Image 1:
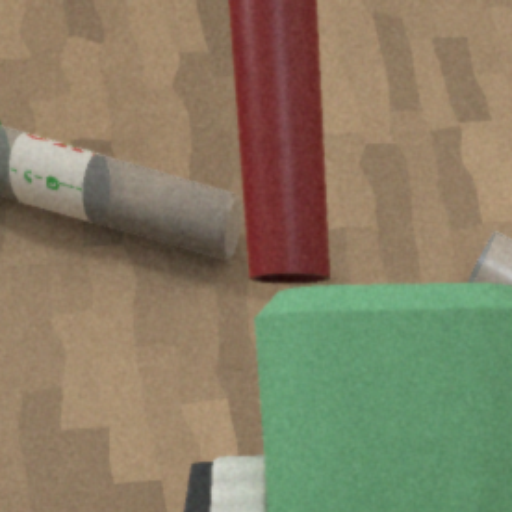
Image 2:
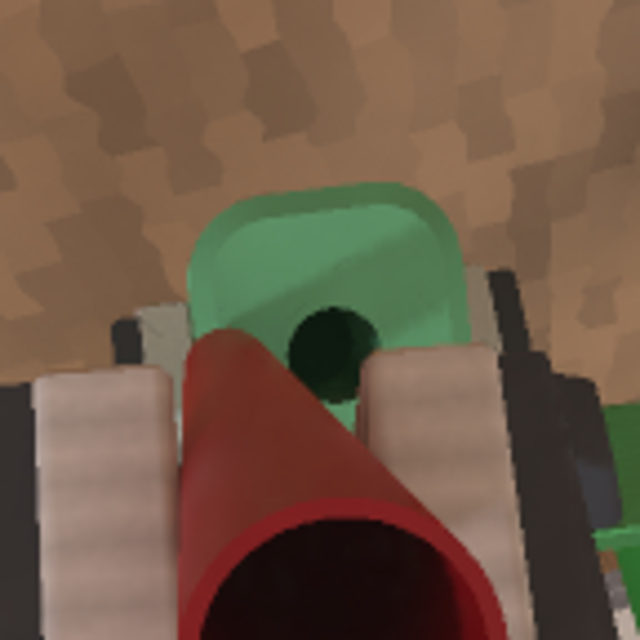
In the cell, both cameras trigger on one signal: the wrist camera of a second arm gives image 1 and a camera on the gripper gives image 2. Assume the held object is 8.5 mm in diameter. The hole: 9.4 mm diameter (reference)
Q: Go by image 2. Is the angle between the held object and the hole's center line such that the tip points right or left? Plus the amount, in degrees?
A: Right, 0.1°
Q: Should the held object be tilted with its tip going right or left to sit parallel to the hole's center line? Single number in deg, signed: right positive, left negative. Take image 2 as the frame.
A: -0.1
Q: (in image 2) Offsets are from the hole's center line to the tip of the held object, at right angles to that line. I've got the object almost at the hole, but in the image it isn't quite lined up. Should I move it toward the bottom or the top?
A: top
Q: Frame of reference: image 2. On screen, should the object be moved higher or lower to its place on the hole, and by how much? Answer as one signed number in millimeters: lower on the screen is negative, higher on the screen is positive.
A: +1.4 mm
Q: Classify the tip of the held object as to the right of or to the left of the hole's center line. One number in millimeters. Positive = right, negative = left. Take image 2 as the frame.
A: -10.6
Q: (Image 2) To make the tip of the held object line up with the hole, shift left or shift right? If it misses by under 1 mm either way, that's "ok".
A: Right
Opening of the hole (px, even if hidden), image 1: [391, 302]
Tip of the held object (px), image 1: [290, 278]
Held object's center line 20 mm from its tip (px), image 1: [277, 64]
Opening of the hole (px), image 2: [335, 355]
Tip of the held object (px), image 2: [228, 372]
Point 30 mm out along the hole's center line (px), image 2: [368, 374]
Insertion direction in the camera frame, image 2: [-0.08, -0.20, 0.98]
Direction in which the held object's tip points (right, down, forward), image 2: [-0.08, -0.20, 0.98]
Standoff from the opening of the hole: 2.5 mm
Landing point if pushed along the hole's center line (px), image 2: [227, 370]
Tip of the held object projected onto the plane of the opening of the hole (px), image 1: [291, 304]
